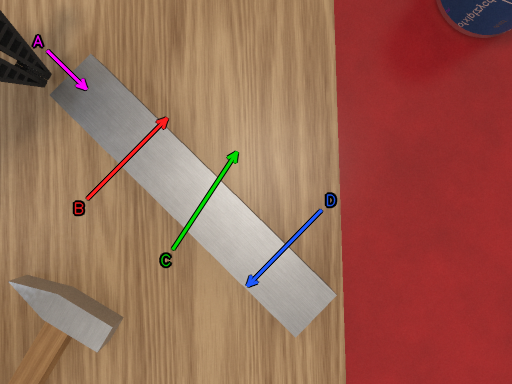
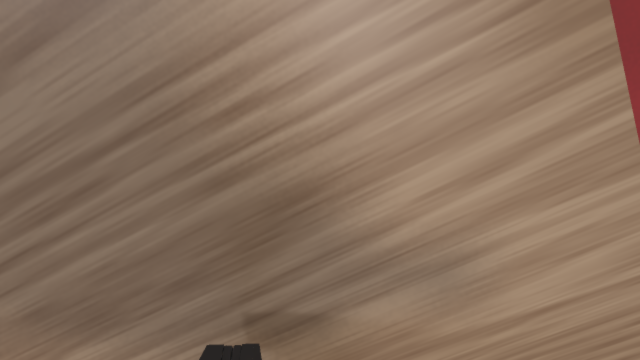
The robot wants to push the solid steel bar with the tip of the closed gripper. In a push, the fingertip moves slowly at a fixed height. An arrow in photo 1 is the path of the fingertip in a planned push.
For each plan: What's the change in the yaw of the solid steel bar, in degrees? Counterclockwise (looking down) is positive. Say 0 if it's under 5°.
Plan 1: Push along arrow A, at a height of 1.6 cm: 0
